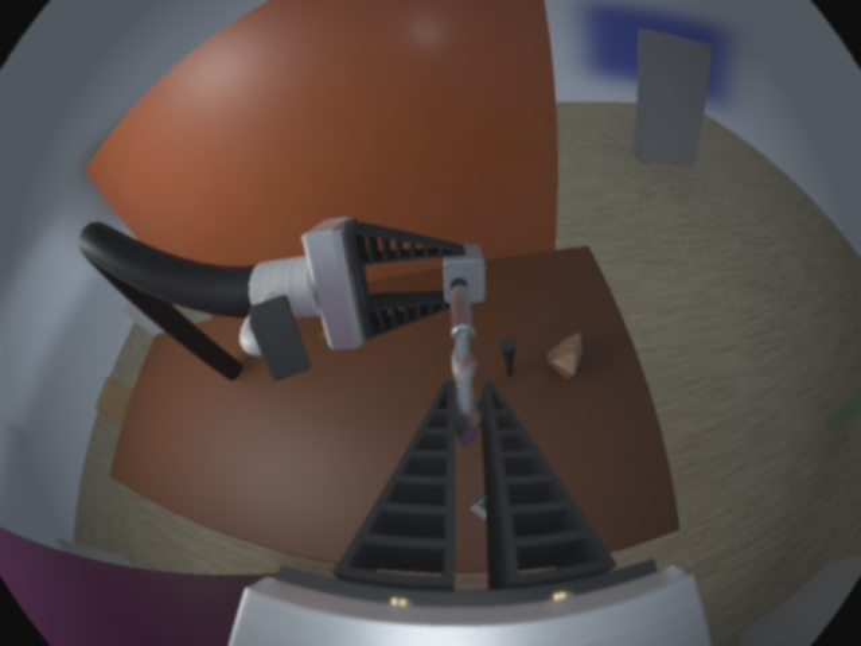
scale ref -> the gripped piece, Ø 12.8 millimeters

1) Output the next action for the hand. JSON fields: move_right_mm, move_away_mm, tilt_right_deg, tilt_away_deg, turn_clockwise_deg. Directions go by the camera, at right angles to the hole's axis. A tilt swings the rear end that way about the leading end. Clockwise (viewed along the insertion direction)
{"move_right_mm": 0.0, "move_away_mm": 0.0, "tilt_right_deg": 0, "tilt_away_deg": 0, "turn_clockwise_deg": 0}

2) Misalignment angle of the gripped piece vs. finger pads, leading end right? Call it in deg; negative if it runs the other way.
0

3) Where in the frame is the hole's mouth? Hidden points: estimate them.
(459,285)

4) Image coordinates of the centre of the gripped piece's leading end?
(459,292)

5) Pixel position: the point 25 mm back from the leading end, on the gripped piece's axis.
(461,309)

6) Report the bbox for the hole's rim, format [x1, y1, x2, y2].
[450, 277, 468, 293]

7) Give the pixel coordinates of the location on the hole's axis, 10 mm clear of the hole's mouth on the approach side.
(459,291)

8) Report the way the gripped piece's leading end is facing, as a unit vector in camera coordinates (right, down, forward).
[0.05, -0.50, 0.86]

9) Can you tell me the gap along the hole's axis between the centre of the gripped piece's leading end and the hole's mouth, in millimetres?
12

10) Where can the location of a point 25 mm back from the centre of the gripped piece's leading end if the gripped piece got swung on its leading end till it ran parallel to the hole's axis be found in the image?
(461,309)

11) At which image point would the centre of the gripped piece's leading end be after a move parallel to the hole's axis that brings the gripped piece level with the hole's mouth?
(459,285)

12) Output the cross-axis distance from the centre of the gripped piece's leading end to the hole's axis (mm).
0
